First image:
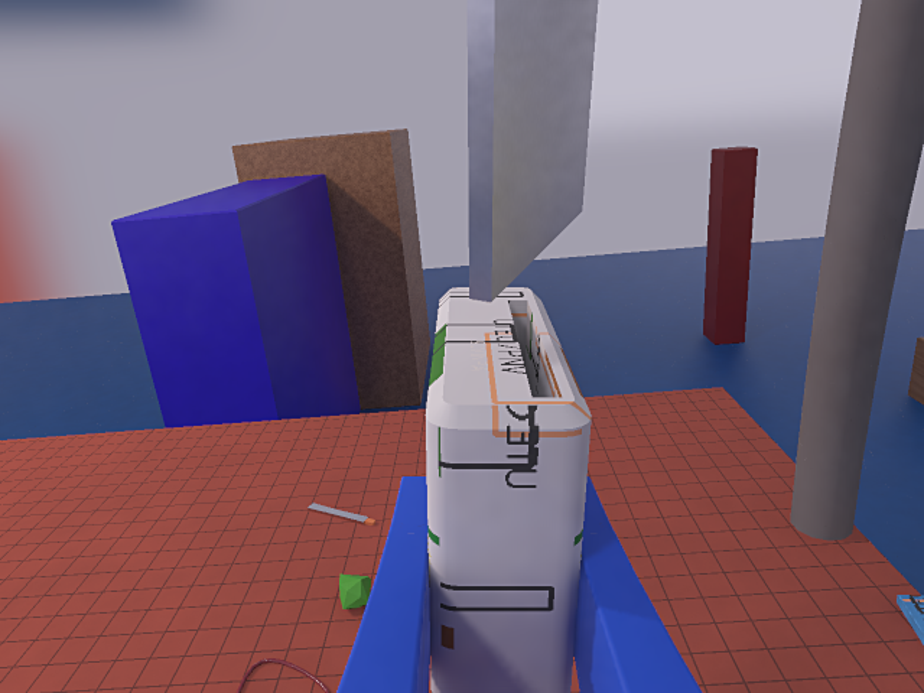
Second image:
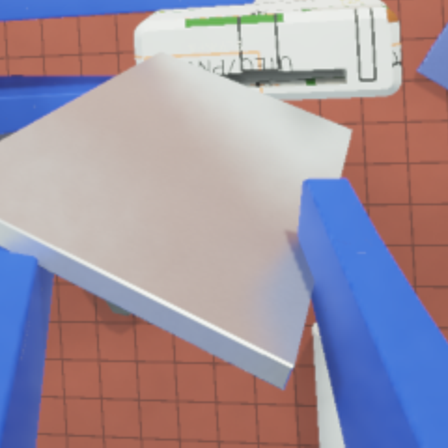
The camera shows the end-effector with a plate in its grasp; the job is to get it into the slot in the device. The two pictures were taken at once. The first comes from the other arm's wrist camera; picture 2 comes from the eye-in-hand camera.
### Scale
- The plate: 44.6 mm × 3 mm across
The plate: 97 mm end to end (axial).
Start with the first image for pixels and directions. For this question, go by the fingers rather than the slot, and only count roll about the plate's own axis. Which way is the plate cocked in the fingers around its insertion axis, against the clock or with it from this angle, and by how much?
With the clock, 19.4°

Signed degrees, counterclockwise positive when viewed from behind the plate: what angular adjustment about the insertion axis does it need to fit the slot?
+23.9

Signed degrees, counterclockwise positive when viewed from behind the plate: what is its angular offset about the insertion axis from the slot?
-23.9

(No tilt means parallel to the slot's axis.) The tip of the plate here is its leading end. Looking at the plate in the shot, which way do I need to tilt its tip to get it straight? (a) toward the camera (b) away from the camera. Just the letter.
a

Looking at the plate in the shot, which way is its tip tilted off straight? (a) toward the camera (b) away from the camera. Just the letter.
b

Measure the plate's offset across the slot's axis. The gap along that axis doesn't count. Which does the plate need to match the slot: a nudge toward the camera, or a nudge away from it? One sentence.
It needs a nudge toward the camera.
